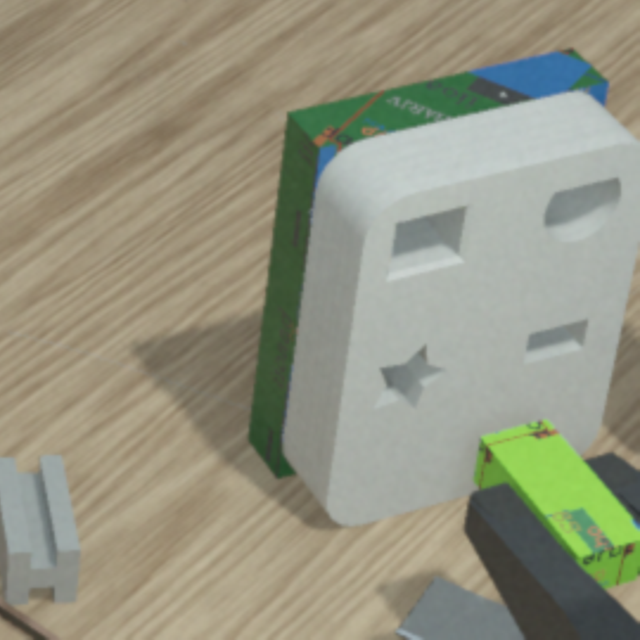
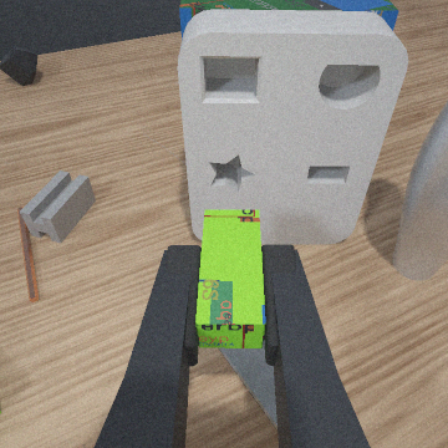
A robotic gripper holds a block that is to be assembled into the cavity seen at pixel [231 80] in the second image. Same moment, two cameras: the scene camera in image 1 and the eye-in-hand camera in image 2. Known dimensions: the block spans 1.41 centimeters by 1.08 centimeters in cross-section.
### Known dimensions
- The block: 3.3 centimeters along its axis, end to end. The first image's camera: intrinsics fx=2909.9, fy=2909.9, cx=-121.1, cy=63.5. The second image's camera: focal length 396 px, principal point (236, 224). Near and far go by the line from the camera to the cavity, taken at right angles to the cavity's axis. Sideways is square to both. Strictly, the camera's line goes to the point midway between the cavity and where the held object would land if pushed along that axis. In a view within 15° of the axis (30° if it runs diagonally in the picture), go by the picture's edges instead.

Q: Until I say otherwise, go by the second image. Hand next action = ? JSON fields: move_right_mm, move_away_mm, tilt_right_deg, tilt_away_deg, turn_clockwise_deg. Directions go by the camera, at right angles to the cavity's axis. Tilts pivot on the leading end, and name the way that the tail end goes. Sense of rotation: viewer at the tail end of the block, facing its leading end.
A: {"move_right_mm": 0.1, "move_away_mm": -24.1, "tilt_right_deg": 1, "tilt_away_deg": 0, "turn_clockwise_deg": 1}
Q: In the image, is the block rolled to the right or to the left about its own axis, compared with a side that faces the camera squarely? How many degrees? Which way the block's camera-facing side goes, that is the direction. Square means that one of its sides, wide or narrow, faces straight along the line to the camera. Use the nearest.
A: left, 0.5 deg
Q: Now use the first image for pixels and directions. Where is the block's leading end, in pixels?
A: (508, 448)
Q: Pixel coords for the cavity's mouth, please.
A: (430, 242)
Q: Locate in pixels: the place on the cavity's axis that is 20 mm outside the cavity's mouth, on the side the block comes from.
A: (486, 304)
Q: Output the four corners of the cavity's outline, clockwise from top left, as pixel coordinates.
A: (399, 225), (469, 208), (461, 259), (391, 276)
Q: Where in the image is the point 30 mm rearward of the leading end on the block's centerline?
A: (598, 556)
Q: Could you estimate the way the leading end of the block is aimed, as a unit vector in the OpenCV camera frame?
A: [-0.36, -0.53, 0.76]
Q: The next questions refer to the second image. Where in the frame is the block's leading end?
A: (232, 223)
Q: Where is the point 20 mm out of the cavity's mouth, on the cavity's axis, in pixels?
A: (231, 117)
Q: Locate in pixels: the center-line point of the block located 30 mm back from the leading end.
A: (230, 322)
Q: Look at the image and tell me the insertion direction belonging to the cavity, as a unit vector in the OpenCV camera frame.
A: [-0.01, -0.71, 0.70]
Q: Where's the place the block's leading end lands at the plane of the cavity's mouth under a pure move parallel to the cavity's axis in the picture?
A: (231, 151)
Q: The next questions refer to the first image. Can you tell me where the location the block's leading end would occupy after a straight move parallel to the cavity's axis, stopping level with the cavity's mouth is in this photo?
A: (416, 340)
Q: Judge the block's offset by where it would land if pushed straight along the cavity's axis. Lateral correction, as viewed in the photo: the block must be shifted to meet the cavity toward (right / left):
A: Right
